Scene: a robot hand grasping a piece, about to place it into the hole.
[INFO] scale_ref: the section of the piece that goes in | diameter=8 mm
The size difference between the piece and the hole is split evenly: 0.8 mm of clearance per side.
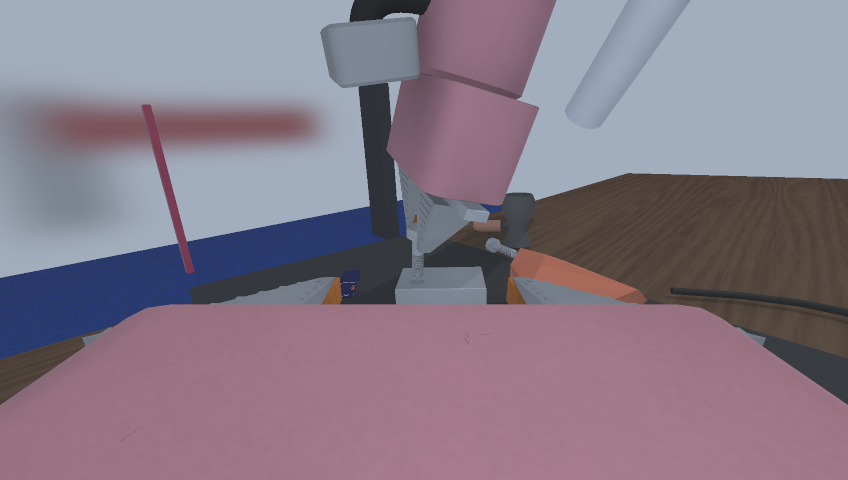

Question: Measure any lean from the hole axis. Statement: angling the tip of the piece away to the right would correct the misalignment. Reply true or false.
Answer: true
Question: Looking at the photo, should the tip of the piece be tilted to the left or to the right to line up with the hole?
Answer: To the right.
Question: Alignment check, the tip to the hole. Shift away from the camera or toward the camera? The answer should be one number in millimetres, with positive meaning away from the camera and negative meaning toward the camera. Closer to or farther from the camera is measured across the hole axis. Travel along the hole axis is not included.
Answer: +1
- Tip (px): (417, 275)
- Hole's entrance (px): (417, 280)
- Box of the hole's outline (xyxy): [410, 277, 424, 283]
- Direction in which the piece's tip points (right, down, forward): [-0.02, 0.88, 0.47]
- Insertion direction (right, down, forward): [0.05, 0.96, 0.28]
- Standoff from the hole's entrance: 4 mm
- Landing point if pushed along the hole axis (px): (418, 280)
